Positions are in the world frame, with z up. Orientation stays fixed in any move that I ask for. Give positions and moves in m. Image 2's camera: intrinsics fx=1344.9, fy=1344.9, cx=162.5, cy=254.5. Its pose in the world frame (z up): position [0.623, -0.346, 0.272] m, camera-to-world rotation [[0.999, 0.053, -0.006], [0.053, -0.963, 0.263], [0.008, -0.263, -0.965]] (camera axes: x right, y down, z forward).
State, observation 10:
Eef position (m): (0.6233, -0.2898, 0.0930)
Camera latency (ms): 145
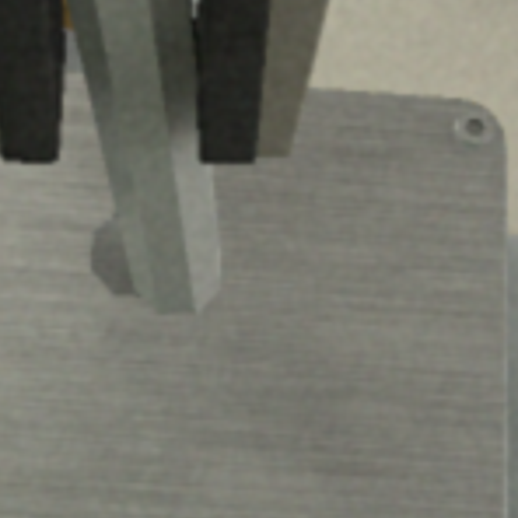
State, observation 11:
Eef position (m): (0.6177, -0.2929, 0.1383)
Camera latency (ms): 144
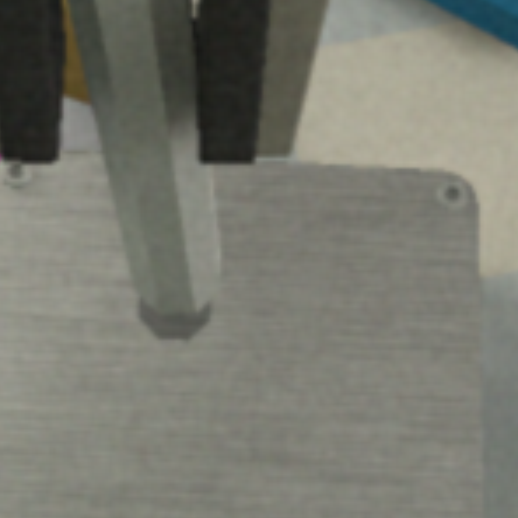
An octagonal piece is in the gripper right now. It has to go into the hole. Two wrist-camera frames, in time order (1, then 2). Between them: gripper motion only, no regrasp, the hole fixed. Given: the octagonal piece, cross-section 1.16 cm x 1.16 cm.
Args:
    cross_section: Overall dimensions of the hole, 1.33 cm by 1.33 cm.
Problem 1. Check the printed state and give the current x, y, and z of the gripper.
(0.6177, -0.2929, 0.1383)
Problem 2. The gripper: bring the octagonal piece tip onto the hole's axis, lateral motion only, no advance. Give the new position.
(0.6178, -0.2818, 0.1383)
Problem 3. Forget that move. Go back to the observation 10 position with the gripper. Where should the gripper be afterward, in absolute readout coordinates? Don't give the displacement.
(0.6233, -0.2898, 0.0930)
